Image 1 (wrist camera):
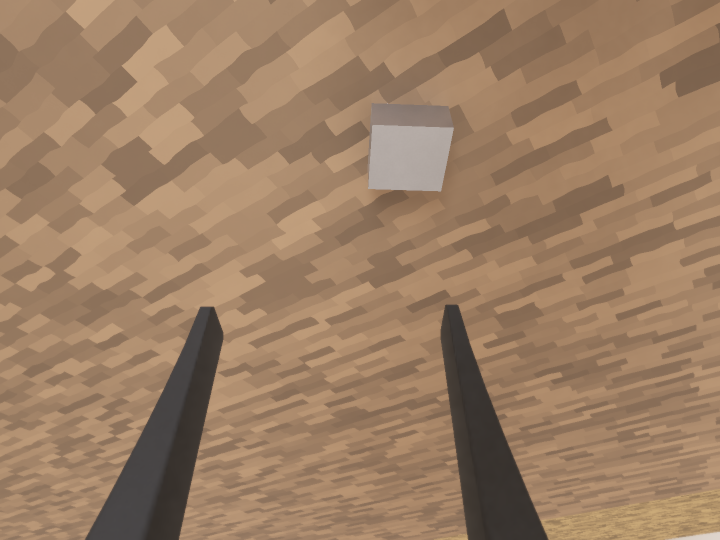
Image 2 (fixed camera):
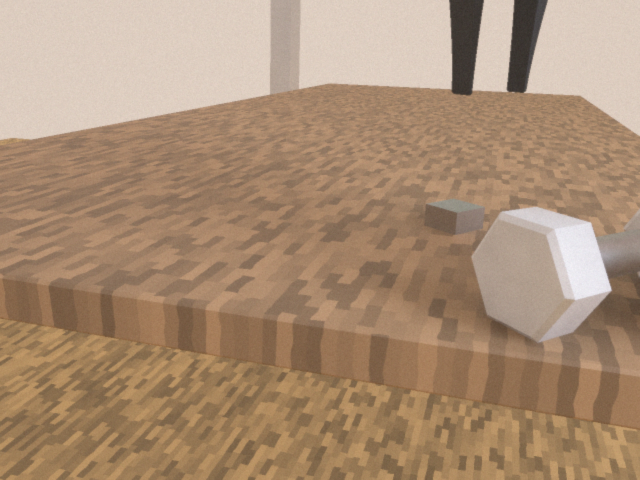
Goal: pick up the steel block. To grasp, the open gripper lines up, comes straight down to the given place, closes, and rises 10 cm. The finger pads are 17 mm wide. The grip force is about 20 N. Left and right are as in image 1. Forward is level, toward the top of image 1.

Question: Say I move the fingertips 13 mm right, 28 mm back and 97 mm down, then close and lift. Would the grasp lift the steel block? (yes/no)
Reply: no

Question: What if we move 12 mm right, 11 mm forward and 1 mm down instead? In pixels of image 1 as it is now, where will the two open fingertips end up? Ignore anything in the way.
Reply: (254, 294) and (489, 292)

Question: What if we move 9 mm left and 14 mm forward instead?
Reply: (178, 291) and (417, 289)
